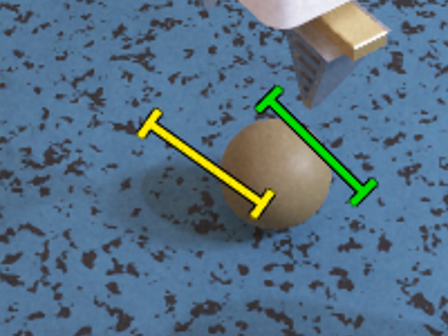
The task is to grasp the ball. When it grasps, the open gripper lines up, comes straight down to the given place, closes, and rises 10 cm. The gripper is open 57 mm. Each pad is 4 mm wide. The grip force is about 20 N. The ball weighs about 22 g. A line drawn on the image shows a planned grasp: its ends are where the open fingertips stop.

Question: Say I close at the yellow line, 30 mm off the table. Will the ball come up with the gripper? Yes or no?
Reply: No
